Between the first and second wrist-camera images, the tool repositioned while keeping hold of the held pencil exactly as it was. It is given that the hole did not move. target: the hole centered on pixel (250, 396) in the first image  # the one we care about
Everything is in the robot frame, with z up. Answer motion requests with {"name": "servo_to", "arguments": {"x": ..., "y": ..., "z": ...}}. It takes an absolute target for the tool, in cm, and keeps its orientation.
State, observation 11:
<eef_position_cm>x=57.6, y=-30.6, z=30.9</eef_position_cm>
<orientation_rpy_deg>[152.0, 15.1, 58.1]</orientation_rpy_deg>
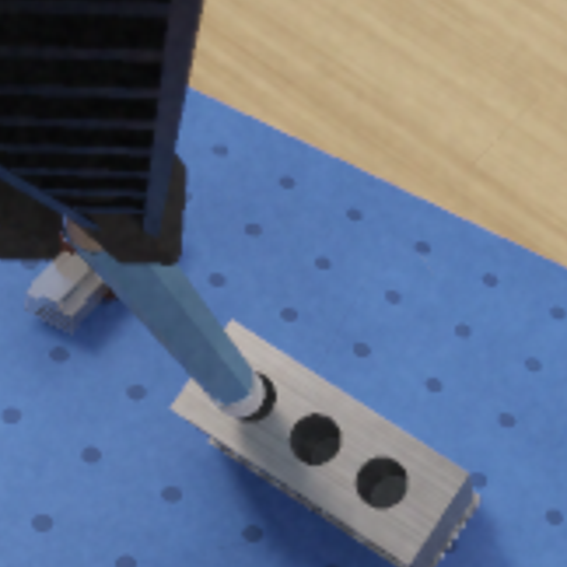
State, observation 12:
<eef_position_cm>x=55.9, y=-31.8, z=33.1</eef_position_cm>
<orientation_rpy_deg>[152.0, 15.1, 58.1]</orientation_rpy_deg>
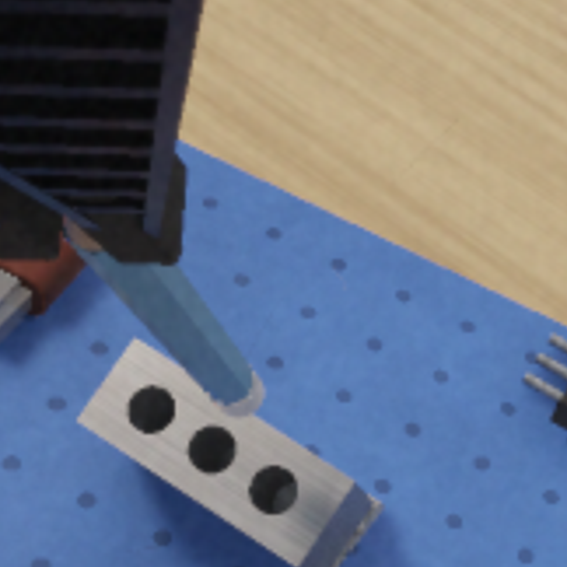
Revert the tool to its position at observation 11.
{"name": "servo_to", "arguments": {"x": 57.6, "y": -30.6, "z": 30.9}}
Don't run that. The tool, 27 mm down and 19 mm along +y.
{"name": "servo_to", "arguments": {"x": 55.9, "y": -29.9, "z": 30.4}}
